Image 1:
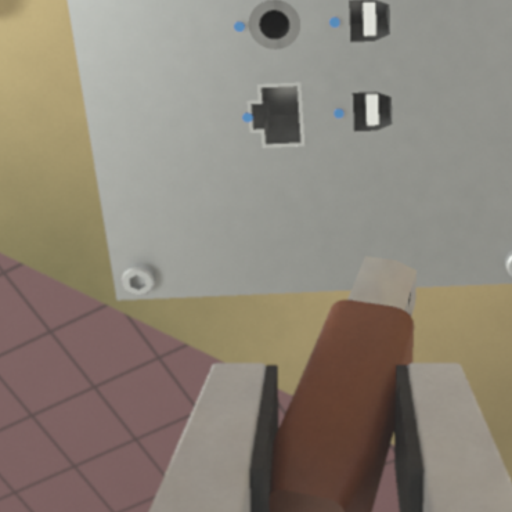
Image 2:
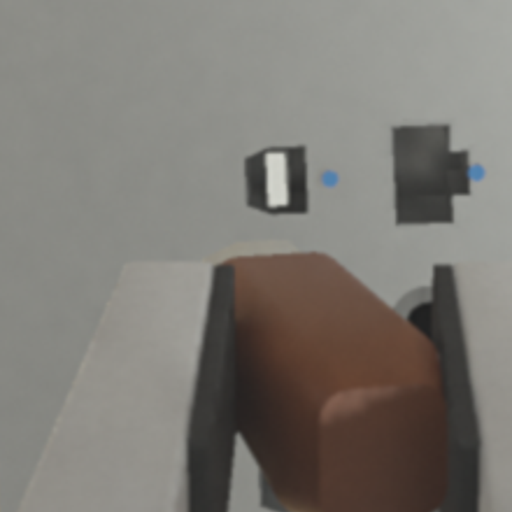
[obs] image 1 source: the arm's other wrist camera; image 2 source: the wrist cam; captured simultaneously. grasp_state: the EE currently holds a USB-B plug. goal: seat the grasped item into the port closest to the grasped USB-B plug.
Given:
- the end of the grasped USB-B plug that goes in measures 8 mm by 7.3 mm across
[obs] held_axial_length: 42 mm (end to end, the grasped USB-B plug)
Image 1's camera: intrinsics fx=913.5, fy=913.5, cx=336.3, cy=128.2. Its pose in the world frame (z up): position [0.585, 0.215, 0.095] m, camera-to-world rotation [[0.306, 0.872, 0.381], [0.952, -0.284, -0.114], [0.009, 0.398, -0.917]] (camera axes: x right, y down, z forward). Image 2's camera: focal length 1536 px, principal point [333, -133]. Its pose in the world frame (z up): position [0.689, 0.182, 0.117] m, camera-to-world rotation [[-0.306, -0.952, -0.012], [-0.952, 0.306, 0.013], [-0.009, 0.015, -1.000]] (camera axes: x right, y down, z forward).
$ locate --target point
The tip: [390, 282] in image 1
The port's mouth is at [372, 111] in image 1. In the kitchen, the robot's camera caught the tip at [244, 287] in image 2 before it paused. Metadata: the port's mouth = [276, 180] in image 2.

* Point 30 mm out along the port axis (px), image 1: [380, 180]
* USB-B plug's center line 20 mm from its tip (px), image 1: [358, 376]
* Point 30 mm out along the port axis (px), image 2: [262, 244]
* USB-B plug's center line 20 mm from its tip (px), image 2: [298, 351]
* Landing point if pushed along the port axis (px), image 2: [275, 155]
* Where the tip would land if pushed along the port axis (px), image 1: [372, 125]
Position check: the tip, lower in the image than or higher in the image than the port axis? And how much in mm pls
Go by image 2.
3.1 mm higher
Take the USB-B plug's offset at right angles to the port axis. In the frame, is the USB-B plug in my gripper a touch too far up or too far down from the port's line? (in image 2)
up
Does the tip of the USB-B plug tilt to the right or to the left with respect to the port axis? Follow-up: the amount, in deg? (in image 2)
15 deg left
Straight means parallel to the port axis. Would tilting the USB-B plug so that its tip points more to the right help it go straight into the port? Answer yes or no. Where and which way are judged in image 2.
yes
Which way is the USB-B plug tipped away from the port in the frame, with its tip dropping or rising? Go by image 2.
dropping
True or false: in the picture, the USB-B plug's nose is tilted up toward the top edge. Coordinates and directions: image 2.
False
